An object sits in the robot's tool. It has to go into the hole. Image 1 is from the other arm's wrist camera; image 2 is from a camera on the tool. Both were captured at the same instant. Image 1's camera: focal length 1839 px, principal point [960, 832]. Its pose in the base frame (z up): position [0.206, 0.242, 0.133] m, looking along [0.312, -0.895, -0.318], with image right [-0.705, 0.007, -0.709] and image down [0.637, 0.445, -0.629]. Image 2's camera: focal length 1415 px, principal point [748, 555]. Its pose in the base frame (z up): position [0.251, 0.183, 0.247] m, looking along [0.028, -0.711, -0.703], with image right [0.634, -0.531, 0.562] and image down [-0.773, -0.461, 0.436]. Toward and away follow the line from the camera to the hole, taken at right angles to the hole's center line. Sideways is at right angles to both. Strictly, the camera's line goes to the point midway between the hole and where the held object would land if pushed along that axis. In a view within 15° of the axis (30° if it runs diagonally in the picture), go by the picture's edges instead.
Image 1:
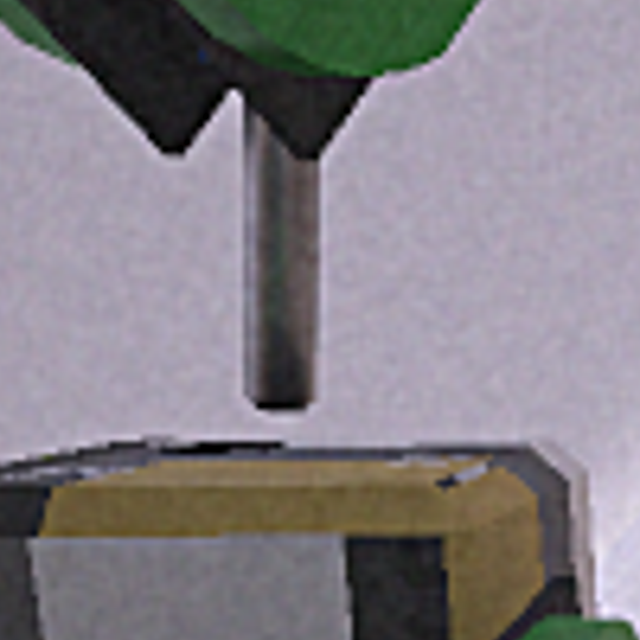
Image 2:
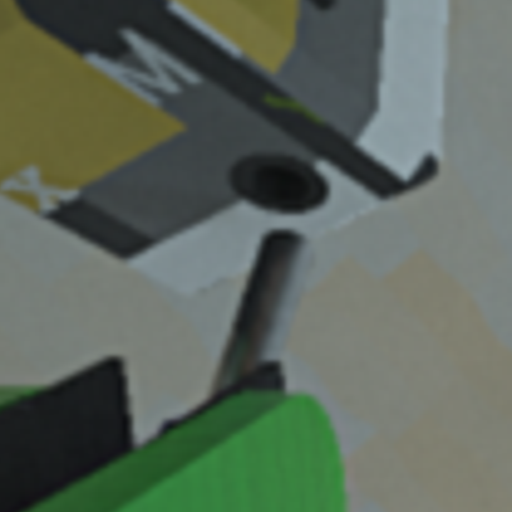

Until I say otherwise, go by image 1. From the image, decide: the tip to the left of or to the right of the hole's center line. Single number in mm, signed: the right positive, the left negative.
3
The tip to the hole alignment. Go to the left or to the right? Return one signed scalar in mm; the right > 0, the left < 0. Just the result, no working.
-3
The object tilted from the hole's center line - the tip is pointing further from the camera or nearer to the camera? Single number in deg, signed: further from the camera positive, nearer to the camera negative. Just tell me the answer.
9
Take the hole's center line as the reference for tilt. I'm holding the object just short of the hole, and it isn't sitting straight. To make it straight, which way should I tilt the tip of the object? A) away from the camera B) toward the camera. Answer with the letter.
B
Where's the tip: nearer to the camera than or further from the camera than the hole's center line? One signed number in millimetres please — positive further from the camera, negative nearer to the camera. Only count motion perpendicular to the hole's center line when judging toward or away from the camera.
2
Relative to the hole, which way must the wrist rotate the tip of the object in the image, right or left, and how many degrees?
Right, 6 degrees
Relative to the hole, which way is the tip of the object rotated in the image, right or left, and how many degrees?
Left, 6 degrees
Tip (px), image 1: [280, 408]
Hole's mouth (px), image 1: [218, 447]
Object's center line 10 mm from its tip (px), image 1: [281, 226]
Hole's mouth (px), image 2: [279, 184]
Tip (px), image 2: [291, 239]
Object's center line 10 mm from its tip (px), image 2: [253, 351]
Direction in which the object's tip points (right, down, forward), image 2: [0.15, -0.91, 0.39]
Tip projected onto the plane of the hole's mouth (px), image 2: [293, 219]
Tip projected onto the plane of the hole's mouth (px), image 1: [284, 442]
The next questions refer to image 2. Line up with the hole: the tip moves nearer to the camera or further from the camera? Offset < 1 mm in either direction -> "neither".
Nearer
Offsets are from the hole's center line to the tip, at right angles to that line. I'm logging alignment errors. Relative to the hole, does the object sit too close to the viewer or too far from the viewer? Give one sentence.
It sits too far from the viewer.
